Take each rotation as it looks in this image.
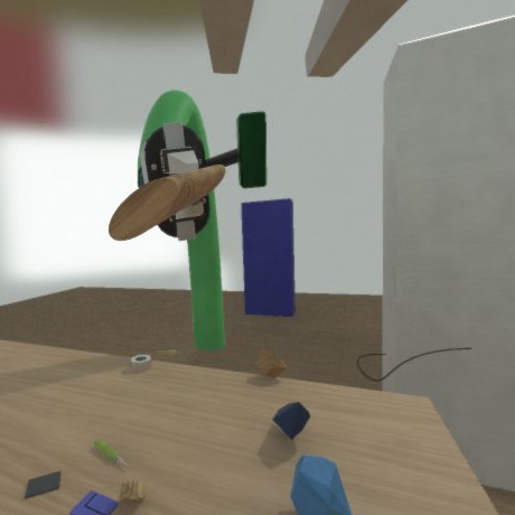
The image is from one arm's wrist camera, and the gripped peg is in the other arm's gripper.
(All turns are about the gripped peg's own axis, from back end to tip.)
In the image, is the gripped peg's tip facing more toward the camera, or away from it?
Toward
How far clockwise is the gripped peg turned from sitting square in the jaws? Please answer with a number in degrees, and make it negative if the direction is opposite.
-31
